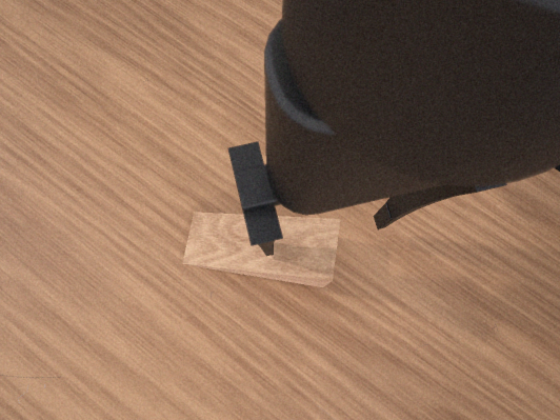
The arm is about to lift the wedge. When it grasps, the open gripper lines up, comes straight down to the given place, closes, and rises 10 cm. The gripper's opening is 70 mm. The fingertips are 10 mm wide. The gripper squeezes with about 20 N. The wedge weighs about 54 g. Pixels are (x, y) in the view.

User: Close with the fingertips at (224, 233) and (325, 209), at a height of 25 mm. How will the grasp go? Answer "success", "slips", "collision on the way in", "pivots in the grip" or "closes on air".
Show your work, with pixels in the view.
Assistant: Way in: clear.
The fingers overlap it by 10 mm from their tips.
They meet a corner or a slope.
That's too steep for friction to hold.
Answer: slips
